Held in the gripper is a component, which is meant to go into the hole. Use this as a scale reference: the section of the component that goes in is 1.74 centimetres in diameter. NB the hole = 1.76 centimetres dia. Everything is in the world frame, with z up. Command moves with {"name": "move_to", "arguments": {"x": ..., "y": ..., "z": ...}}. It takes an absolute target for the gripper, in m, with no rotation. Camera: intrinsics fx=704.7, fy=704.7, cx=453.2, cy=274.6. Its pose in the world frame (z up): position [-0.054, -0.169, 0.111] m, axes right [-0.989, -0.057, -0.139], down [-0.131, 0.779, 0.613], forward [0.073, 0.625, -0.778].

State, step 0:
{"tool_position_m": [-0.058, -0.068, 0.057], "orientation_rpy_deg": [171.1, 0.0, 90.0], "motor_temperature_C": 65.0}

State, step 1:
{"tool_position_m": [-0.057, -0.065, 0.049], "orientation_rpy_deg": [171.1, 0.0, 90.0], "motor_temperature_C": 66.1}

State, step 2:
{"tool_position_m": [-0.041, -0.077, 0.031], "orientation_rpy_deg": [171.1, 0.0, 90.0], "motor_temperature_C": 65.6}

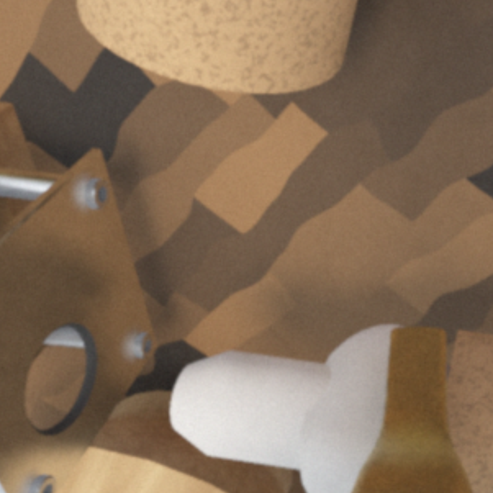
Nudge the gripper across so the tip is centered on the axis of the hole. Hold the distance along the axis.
{"name": "move_to", "arguments": {"x": -0.041, "y": -0.077, "z": 0.031}}

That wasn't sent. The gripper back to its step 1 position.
{"name": "move_to", "arguments": {"x": -0.057, "y": -0.065, "z": 0.049}}
